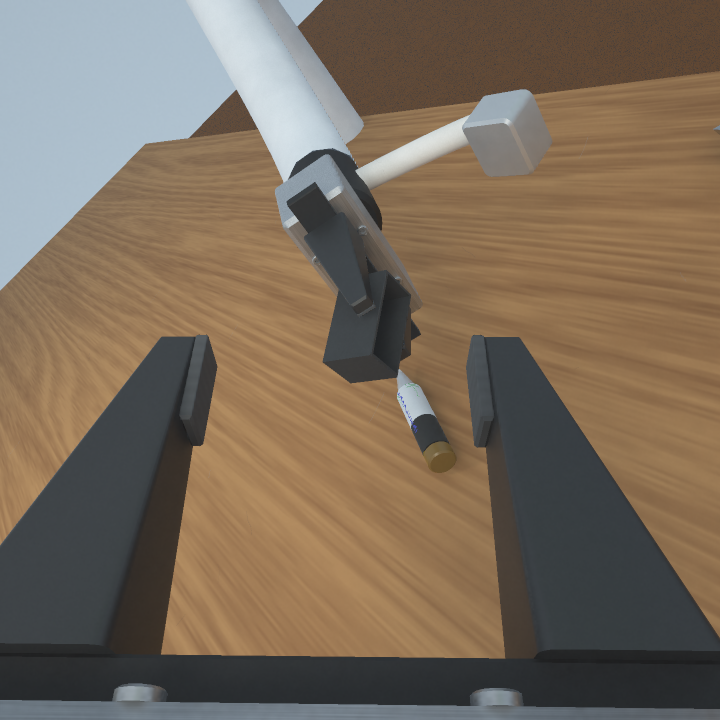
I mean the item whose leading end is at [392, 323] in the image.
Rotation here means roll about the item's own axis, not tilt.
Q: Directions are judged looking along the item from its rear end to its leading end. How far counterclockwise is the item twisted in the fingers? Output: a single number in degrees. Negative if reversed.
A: -12

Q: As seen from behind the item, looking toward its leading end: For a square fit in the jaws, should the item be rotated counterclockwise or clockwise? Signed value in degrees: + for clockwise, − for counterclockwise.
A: -12

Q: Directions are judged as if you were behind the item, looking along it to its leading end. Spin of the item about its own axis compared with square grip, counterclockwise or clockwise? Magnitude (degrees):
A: clockwise, 12°

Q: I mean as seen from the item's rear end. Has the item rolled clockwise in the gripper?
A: yes
